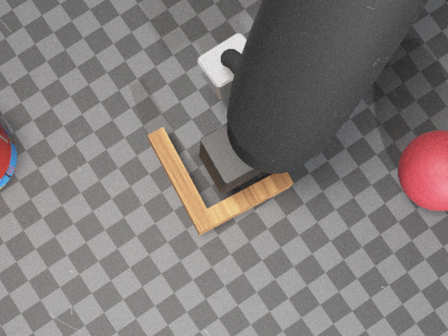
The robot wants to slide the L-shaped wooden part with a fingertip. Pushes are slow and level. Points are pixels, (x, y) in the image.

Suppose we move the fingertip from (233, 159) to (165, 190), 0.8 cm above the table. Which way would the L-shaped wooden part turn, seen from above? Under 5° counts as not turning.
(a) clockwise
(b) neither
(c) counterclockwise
c

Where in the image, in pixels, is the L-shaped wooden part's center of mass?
(211, 189)

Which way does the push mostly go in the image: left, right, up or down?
left
